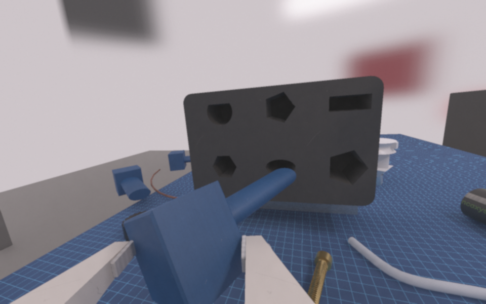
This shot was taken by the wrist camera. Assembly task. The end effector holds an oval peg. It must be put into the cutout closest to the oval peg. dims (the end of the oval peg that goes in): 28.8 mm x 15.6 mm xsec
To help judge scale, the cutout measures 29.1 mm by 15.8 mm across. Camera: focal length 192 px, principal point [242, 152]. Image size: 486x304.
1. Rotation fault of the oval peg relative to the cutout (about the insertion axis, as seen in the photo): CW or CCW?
CCW
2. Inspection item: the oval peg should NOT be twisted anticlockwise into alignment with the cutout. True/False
True
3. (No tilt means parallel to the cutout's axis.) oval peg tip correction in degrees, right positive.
-24
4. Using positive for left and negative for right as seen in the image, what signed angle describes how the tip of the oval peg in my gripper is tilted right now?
-24°
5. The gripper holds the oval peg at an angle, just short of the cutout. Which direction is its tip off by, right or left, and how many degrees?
Right, 24 degrees
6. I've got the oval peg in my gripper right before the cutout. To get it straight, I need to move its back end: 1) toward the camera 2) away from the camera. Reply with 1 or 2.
1
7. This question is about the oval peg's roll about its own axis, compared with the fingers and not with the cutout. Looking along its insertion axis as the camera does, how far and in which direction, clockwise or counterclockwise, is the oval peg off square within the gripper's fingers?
It's 26° counterclockwise off square in the fingers.
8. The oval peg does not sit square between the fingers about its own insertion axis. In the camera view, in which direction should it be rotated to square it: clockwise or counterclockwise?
Clockwise
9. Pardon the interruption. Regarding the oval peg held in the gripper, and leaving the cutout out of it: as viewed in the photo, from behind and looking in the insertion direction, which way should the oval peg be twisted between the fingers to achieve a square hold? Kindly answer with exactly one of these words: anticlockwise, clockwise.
clockwise
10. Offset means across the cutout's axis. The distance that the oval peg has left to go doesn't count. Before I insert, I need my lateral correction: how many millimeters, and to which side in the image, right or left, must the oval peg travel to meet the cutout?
2.4 mm, left
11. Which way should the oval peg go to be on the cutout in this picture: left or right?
left
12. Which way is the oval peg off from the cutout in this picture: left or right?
right
